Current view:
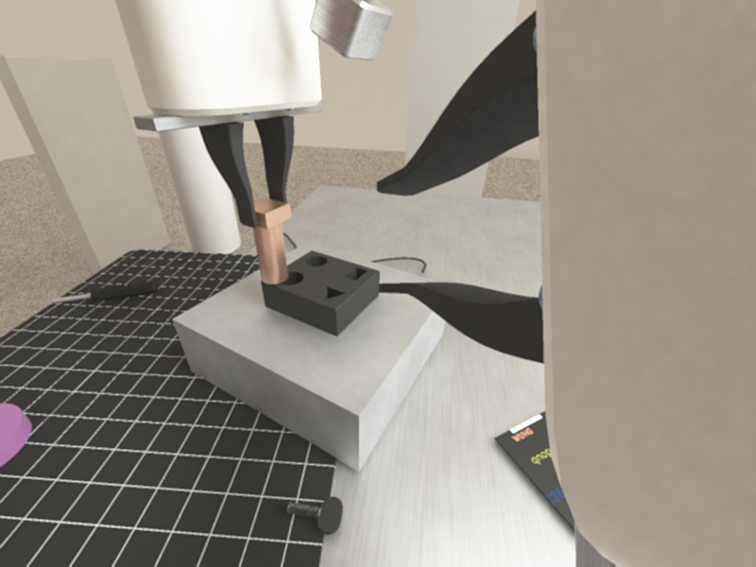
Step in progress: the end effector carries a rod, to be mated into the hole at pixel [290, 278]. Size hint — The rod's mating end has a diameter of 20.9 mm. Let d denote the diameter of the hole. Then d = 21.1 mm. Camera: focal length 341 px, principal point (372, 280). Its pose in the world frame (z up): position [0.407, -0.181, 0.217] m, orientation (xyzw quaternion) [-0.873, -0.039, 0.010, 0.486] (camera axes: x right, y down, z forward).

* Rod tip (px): (275, 277)
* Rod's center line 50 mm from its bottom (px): (266, 218)
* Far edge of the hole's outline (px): (289, 271)
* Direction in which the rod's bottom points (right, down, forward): [-0.02, 0.85, 0.53]
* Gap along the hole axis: 2 mm
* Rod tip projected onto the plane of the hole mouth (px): (275, 279)
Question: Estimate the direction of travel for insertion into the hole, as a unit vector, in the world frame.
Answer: [0.00, 0.00, -1.00]
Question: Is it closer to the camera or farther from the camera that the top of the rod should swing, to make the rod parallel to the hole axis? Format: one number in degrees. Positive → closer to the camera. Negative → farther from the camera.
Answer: 0
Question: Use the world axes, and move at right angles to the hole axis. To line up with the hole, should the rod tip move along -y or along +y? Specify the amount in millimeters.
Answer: +y, 3 mm
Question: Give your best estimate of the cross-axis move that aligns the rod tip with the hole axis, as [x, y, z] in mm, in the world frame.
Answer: [11.8, 3.1, 0.0]
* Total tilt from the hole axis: 0°
